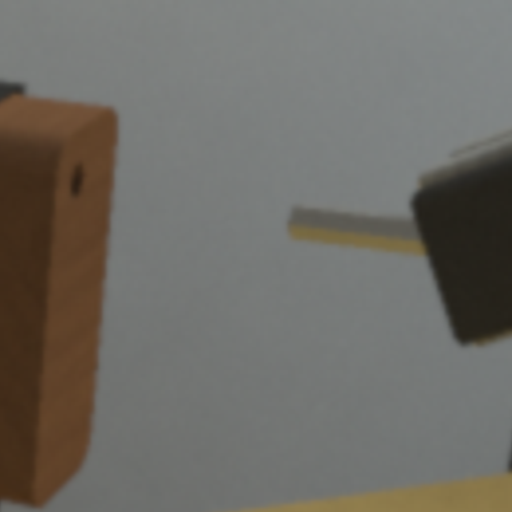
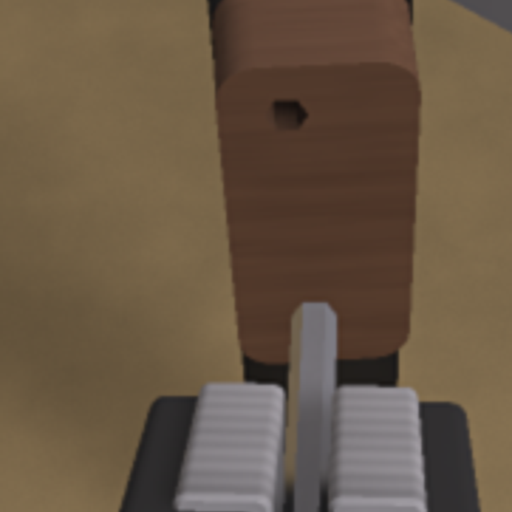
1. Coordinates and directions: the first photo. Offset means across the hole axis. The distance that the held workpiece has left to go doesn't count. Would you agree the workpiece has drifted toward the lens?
No
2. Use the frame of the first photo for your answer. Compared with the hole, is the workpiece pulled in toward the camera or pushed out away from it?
Pushed out
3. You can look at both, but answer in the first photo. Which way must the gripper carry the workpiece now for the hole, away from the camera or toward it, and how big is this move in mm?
Toward the camera, 2.0 mm.
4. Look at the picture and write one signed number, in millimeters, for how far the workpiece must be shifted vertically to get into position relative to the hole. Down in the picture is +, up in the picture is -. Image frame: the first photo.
-1.1 mm
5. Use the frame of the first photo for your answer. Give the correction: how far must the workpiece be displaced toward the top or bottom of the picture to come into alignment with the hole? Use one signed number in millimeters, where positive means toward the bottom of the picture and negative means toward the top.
-1.1 mm
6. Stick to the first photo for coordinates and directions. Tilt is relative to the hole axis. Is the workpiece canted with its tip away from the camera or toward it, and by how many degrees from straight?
Tip away from the camera, 6°
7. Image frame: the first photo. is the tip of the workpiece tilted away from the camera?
yes
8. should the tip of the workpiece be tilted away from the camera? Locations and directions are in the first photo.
no
